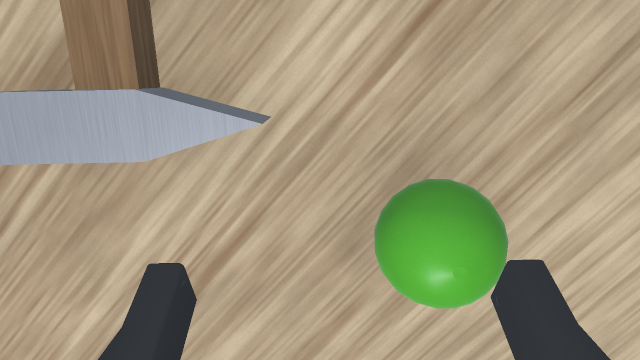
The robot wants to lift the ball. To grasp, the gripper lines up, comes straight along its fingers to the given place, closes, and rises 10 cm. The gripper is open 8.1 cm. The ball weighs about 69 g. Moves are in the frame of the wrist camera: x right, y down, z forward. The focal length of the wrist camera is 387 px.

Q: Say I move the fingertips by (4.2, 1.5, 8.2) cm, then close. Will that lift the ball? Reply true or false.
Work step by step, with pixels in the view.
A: Open fingertips: (335, 268) and (505, 267)
Their height above the table: 3.4 cm
Way in: clear.
The fingers overlap it by 2.2 cm from their tips.
Width at the pads: 5.6 cm
Once gripped, the pads press on it about 20° from head-on.
Weight: about 69 g
Center of mass: (437, 241)
The pads can hold that.
Answer: true
